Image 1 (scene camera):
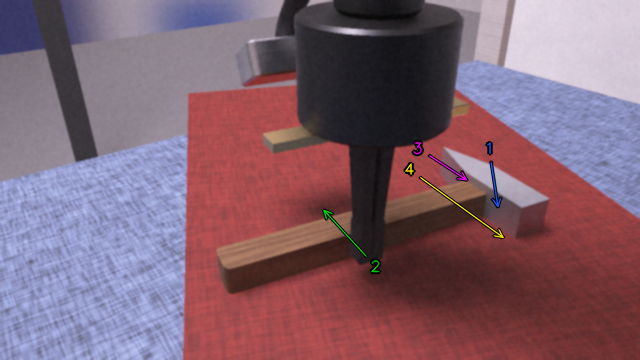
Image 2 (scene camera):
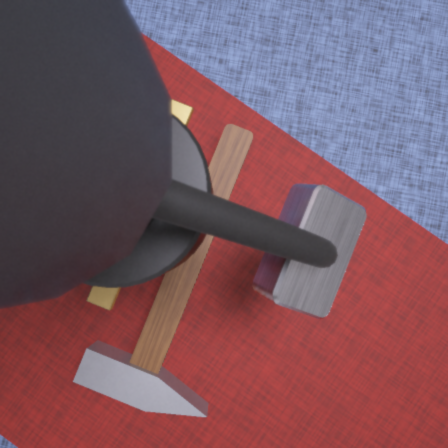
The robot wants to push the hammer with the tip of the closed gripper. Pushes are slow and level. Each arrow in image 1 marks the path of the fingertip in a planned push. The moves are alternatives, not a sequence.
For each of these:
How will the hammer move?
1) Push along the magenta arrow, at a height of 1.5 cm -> It slides, and turns clockwise by about 10° (seen from above).
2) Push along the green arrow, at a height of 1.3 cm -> It slides, and turns clockwise by about 25° (seen from above).
